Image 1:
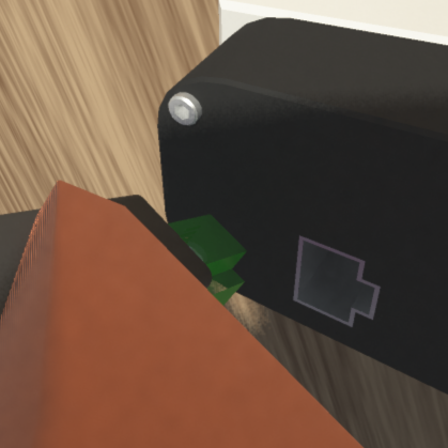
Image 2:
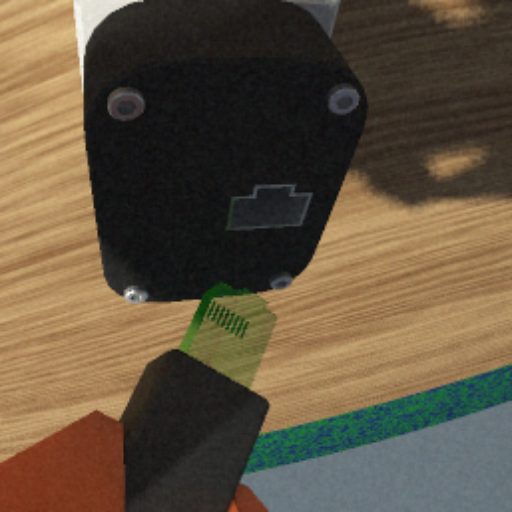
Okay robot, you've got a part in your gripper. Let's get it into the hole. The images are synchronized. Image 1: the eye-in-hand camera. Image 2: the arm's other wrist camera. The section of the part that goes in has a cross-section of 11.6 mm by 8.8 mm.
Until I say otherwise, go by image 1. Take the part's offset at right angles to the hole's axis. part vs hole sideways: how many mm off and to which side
13.6 mm, left

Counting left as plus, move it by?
-13.6 mm

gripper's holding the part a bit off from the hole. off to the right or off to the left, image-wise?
to the left

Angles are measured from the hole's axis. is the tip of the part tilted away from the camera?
yes

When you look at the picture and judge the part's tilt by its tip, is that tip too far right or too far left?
The tip is too far right.

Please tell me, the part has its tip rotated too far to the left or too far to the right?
Too far to the right.

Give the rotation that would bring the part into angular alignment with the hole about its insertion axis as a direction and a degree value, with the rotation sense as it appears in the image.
anticlockwise 21.1 deg

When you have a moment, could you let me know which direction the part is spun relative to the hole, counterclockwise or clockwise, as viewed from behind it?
Clockwise
